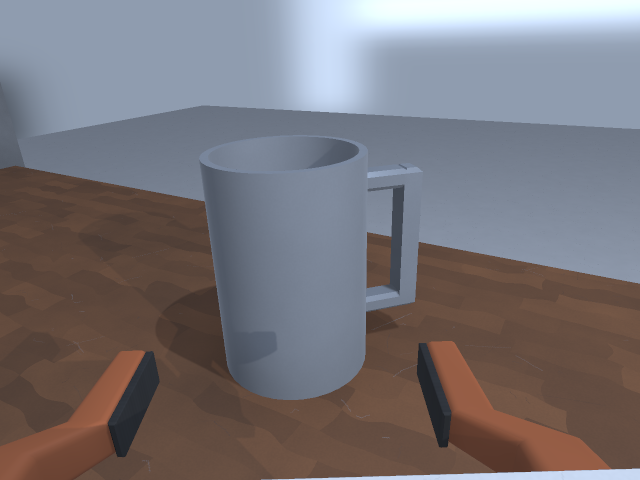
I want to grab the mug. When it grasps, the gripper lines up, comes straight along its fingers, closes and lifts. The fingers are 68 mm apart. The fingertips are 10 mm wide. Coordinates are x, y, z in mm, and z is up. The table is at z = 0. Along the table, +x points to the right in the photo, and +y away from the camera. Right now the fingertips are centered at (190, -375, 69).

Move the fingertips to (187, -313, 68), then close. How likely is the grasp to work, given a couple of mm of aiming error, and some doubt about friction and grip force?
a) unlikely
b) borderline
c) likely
a

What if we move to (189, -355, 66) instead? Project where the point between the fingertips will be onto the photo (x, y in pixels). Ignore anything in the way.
(286, 328)

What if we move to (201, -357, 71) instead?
(327, 315)
